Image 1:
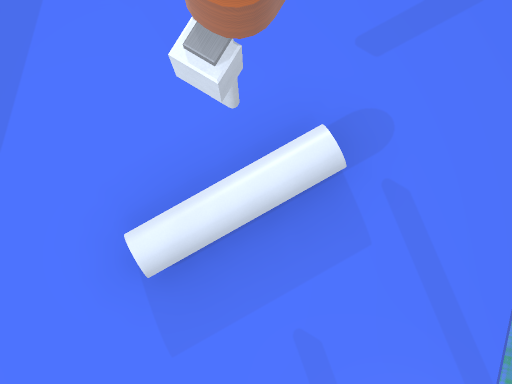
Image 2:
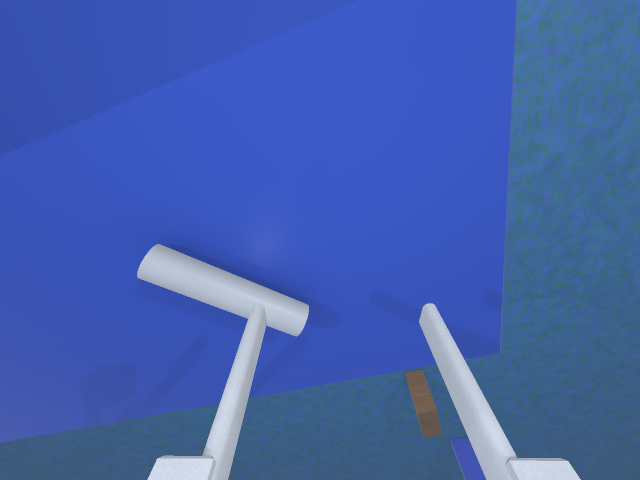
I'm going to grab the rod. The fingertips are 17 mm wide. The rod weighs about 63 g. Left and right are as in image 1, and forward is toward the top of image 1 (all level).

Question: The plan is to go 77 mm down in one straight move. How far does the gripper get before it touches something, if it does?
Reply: About 64 mm
